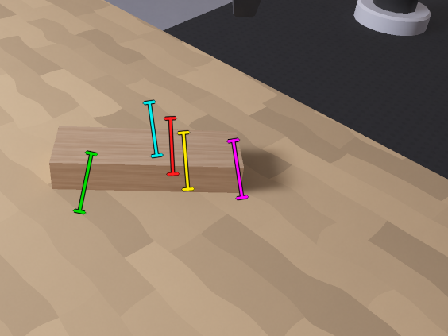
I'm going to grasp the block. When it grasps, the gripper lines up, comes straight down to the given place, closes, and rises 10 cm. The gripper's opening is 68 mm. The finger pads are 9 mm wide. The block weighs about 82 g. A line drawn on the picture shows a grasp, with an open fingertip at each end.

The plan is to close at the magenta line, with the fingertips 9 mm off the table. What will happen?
It's held firmly, and lifts cleanly.
